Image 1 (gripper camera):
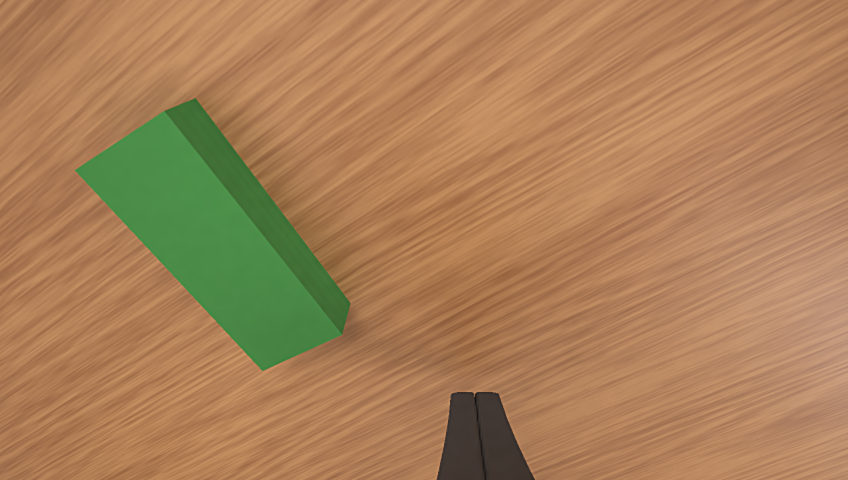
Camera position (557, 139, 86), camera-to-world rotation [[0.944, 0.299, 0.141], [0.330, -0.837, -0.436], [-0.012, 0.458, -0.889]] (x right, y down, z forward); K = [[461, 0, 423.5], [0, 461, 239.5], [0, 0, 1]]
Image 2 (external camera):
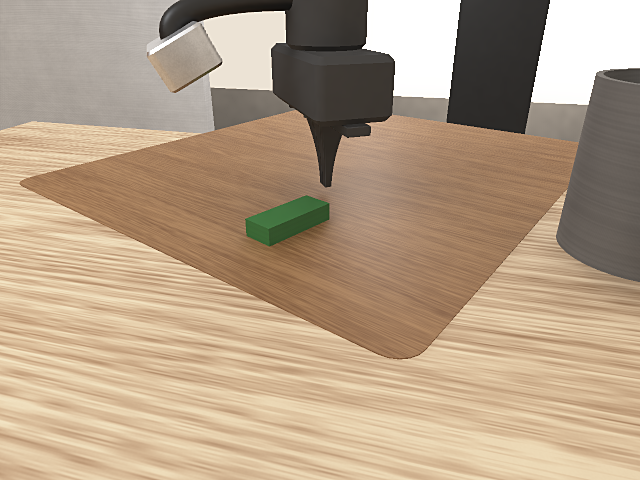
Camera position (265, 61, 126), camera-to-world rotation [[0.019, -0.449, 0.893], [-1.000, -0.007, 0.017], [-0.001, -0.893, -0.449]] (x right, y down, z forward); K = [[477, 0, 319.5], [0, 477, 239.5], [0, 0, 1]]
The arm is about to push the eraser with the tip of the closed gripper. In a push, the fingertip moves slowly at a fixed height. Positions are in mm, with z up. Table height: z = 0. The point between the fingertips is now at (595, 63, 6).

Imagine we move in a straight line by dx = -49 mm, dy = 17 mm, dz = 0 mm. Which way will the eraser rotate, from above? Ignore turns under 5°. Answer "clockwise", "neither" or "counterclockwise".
neither

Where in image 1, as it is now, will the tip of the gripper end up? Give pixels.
(289, 282)

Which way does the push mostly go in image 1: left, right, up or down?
left

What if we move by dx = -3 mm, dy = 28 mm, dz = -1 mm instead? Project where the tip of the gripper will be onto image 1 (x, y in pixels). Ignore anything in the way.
(510, 301)

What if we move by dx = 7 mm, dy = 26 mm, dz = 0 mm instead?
(550, 325)
